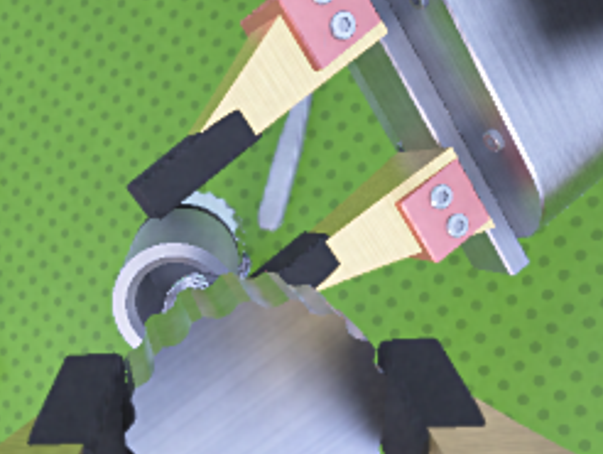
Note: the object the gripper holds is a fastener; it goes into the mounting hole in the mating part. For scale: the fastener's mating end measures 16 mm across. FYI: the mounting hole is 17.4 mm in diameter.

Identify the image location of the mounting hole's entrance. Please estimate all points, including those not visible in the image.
(176, 306)

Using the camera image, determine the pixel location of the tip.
(201, 309)

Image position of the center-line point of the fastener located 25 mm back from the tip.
(223, 354)

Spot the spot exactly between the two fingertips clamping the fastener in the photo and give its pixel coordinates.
(251, 392)

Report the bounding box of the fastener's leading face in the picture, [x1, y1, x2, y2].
[165, 273, 236, 342]

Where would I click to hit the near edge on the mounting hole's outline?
(181, 265)

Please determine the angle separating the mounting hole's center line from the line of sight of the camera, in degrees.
20.0

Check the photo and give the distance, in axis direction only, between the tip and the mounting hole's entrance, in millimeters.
4

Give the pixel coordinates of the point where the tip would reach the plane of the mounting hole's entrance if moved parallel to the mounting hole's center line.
(201, 302)

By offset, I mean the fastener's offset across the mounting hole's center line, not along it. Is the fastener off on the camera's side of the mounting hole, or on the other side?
the camera's side

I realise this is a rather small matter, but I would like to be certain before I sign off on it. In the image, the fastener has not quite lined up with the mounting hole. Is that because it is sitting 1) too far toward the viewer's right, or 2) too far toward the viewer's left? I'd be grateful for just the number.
1

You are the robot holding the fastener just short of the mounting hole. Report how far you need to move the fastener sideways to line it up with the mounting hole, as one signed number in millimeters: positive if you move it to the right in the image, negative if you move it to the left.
-5 mm

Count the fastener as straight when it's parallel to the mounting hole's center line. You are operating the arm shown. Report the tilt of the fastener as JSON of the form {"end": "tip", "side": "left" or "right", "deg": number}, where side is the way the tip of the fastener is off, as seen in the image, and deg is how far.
{"end": "tip", "side": "left", "deg": 10.8}

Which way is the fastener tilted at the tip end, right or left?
Left

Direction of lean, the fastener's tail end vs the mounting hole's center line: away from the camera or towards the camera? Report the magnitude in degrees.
3.2° towards

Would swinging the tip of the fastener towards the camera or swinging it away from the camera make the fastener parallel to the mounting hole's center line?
towards
